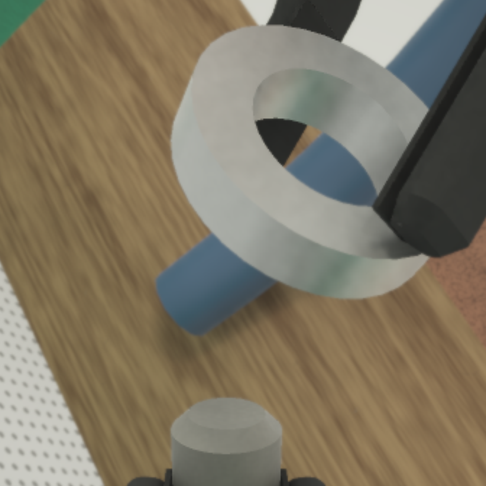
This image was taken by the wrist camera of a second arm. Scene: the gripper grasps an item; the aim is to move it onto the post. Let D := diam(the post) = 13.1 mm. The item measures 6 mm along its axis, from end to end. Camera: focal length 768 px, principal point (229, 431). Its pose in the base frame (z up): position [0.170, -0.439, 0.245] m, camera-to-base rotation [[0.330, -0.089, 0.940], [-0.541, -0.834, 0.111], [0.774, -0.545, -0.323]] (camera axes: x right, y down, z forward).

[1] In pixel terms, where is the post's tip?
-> (226, 412)

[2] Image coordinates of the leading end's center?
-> (306, 181)

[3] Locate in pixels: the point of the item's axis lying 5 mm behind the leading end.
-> (329, 144)

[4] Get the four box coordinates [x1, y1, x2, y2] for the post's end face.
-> [187, 397, 265, 429]

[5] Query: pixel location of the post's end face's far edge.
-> (228, 397)

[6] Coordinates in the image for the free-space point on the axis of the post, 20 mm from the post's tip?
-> (227, 239)

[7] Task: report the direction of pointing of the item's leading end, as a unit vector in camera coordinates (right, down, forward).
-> [-0.36, 0.43, 0.83]

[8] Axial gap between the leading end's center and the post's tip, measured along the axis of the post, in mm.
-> 26.0 mm

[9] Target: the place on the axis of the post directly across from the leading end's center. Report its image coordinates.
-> (227, 179)

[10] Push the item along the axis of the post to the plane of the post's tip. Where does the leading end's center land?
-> (295, 417)

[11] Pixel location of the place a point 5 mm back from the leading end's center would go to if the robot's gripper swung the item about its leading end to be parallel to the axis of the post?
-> (308, 128)

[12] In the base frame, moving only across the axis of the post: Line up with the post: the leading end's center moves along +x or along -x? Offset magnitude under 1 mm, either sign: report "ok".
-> -x

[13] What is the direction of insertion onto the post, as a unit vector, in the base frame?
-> [0.32, -0.70, -0.64]

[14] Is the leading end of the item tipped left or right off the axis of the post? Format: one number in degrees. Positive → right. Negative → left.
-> -22

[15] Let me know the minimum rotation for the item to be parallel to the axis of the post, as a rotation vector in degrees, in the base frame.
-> [-31, 9, -26]

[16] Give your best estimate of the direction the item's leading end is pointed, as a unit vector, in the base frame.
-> [0.62, -0.07, -0.78]

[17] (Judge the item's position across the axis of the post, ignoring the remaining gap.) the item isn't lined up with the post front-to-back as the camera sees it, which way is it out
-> forward, toward the camera

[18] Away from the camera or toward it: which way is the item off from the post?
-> toward

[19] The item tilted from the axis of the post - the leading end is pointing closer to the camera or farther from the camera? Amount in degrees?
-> Farther, 36 degrees

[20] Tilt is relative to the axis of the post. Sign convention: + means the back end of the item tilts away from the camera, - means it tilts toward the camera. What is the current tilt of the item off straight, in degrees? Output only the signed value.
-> -36

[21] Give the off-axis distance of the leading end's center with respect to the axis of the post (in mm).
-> 8.0 mm
